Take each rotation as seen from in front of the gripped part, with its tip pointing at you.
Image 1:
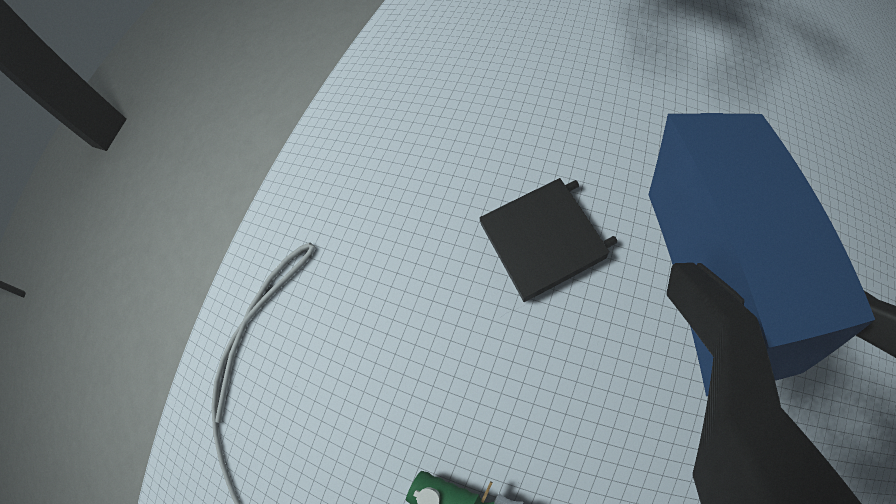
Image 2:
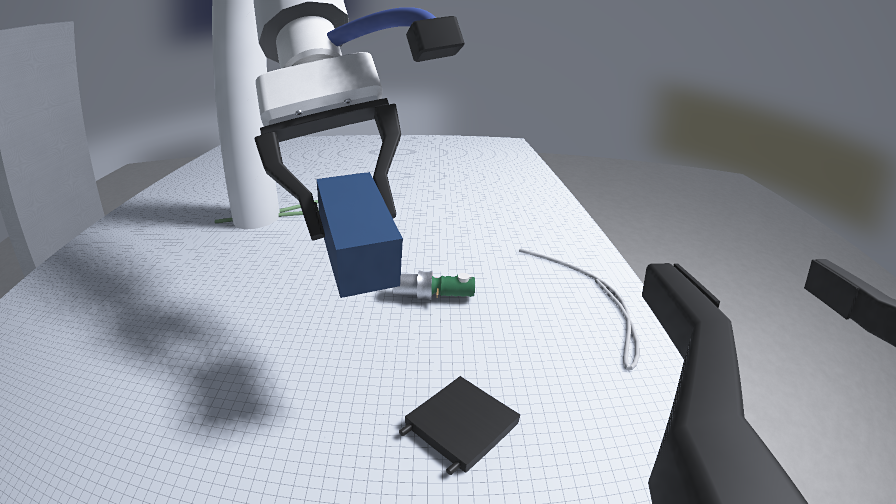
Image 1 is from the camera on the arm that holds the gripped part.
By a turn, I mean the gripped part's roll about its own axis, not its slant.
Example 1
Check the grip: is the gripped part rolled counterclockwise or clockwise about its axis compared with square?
clockwise

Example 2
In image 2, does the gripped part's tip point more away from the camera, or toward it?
toward
